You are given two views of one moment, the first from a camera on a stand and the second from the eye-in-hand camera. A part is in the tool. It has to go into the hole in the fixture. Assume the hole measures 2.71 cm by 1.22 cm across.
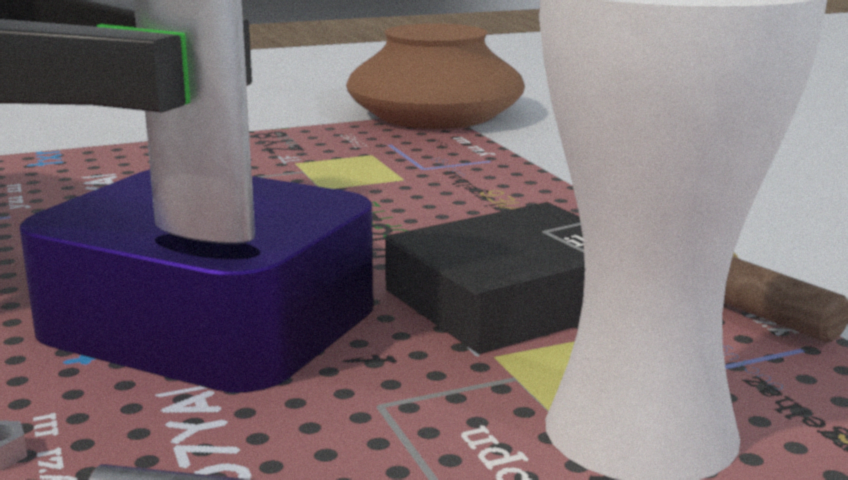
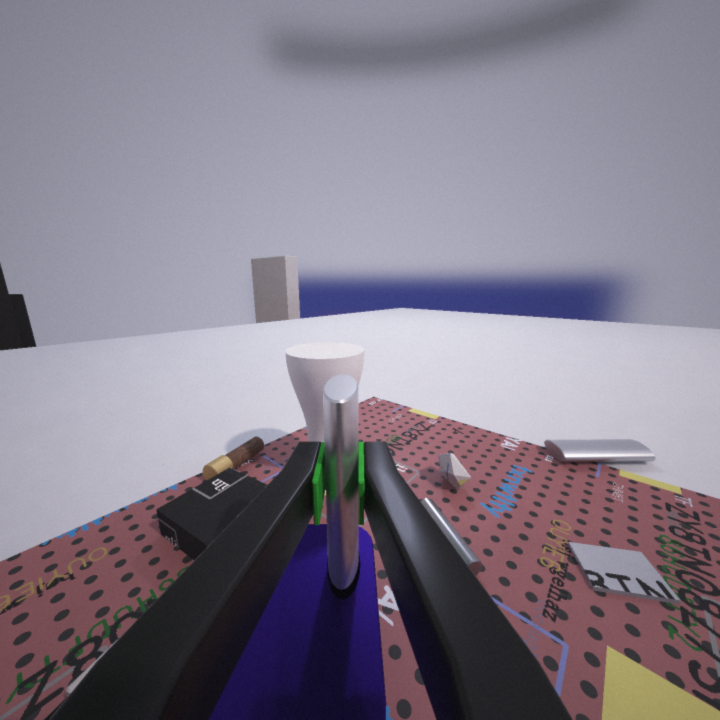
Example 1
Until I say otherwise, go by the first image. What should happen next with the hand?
It's lined up and straight, so push it straight in.
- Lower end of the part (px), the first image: [204, 231]
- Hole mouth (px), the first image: [206, 245]
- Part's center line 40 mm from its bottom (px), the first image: [190, 49]
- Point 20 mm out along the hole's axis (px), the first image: [200, 158]
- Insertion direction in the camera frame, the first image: [0.00, 0.94, 0.35]
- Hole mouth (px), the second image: [343, 563]
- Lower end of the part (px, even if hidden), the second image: [343, 556]
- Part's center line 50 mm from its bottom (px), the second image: [341, 431]
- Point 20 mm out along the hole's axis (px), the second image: [343, 517]
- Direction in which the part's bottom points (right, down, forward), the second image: [0.00, 0.97, 0.25]
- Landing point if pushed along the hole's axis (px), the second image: [343, 563]
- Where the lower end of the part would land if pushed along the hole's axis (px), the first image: [205, 245]
